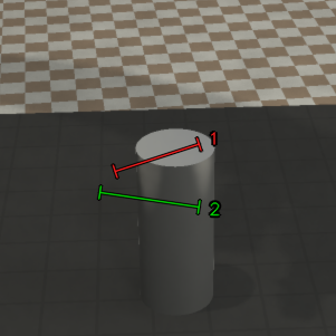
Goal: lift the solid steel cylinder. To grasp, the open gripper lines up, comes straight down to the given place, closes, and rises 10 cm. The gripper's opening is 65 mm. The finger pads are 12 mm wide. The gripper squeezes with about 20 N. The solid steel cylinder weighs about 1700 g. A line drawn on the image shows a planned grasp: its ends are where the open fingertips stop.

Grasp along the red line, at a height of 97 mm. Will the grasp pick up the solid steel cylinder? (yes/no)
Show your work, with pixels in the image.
Open fingertips: (115, 171) and (198, 144)
Way in: clear.
The fingers overlap it by 17 mm from their tips.
They meet a corner or a slope.
That's too steep for friction to hold.
Answer: no
